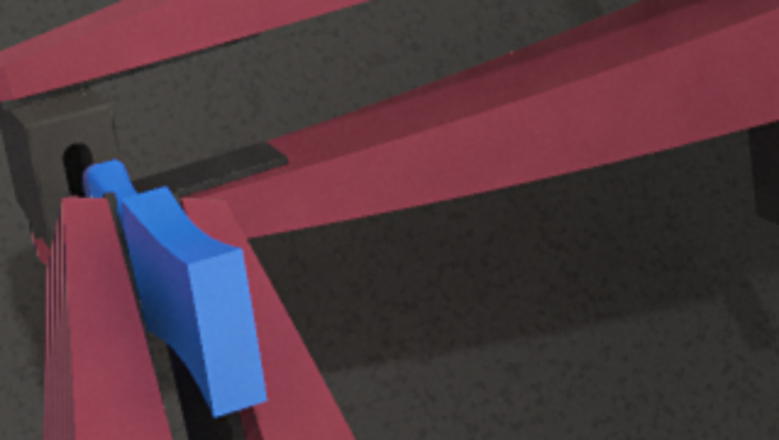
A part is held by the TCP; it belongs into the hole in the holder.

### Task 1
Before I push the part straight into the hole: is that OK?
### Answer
Yes. It's lined up and straight, so guide it straight in.
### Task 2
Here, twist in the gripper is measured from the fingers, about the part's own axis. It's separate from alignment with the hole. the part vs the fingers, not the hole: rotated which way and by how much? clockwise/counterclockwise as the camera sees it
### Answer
counterclockwise, 16°
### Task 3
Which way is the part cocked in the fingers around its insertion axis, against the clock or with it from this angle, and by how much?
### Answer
Against the clock, 16°
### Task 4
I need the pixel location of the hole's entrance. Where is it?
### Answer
[81, 179]
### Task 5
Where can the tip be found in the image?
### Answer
[97, 196]
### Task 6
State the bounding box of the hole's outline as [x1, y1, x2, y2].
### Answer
[62, 142, 101, 215]
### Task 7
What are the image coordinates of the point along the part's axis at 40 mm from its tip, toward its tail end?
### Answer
[218, 324]
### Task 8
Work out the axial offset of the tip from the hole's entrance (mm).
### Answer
8.1 mm
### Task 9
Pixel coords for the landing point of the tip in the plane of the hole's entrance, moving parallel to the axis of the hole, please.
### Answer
[80, 178]
